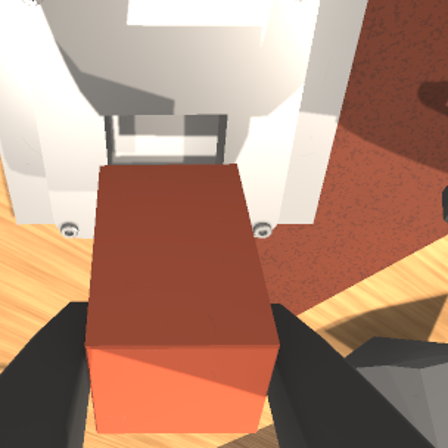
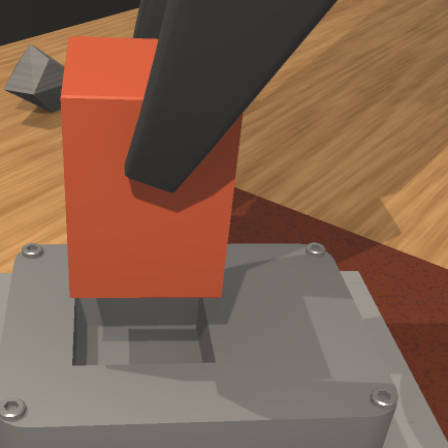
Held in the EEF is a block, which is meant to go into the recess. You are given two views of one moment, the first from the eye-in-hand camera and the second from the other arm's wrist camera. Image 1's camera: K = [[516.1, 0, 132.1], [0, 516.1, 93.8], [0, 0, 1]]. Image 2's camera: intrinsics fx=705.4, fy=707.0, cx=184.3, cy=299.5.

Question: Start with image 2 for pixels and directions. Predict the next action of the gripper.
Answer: It's lined up and straight, so slide it straight in.

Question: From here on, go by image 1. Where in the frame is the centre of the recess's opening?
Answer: (165, 161)

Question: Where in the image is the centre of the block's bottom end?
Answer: (166, 210)

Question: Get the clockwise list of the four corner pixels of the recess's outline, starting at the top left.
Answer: (103, 115), (227, 114), (220, 201), (110, 202)

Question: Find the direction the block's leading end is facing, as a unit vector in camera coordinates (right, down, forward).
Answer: [0.00, -0.57, 0.82]

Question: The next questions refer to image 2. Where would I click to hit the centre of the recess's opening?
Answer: (141, 319)

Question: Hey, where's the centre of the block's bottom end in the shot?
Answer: (143, 256)

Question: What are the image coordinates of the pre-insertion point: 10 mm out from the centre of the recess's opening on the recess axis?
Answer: (142, 292)

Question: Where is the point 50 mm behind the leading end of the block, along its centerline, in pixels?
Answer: (149, 79)

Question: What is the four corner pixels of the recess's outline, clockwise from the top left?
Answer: (75, 281), (199, 280), (215, 362), (72, 365)

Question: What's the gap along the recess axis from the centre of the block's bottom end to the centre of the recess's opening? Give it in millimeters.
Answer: 22 mm

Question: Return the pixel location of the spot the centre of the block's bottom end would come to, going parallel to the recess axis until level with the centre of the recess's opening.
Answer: (141, 319)

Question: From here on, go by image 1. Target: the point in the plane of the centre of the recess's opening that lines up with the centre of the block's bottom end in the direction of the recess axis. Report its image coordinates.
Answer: (165, 161)
